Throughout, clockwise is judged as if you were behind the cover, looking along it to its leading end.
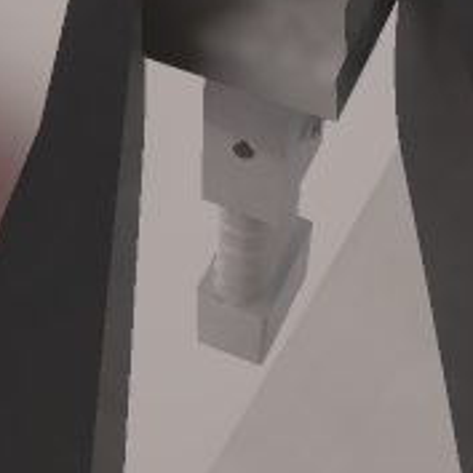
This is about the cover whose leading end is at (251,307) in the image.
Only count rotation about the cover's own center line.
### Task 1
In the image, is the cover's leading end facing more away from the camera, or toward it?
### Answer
away
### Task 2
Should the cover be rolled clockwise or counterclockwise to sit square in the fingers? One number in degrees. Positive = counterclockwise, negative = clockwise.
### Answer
24
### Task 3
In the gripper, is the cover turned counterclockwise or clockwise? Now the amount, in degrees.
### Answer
clockwise, 24 degrees
